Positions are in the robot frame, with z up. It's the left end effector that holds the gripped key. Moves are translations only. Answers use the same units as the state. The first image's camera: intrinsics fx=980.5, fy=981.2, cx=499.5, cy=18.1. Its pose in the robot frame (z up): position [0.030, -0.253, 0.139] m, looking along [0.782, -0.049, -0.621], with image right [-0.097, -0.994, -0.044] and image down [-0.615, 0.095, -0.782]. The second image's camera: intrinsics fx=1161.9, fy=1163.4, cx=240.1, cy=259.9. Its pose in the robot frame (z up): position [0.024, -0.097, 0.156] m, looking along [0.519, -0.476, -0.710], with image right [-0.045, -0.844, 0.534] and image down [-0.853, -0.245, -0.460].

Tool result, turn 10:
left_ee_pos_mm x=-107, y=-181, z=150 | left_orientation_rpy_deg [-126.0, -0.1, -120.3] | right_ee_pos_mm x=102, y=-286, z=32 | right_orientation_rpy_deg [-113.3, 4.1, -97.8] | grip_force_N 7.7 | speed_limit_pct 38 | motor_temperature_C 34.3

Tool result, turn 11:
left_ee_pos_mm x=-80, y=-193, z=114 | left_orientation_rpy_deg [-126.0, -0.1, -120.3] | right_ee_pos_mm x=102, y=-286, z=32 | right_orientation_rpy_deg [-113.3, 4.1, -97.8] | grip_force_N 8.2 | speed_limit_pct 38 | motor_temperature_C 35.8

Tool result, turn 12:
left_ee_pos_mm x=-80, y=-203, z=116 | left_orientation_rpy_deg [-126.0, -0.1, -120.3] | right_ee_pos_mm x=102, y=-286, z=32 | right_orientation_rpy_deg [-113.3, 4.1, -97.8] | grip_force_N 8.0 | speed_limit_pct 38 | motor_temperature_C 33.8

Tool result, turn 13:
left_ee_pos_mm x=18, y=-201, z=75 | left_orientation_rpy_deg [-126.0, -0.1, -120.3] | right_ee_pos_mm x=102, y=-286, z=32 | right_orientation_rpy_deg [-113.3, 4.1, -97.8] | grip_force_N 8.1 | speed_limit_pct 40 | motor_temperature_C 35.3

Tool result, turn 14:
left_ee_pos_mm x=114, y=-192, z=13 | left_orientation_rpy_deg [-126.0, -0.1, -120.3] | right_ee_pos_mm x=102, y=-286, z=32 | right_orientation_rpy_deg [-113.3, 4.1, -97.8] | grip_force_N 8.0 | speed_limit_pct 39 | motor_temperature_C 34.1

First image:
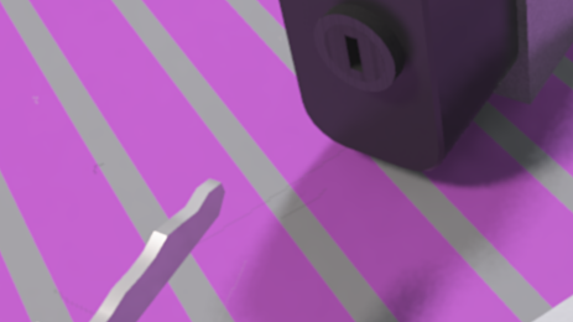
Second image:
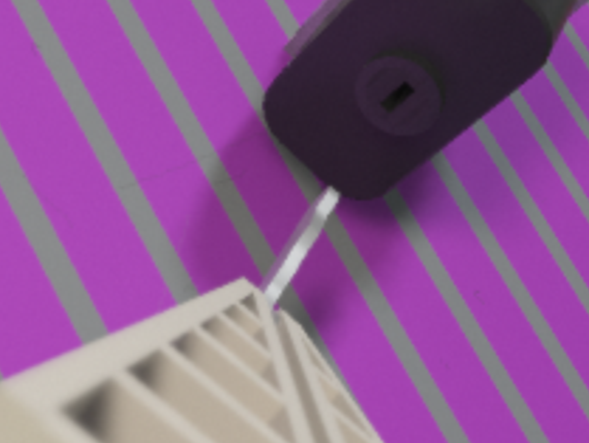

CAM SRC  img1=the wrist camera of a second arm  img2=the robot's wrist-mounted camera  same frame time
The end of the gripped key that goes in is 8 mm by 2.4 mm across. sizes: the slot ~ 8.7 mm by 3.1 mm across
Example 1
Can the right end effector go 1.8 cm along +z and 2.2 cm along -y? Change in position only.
x=0, y=-22, z=18
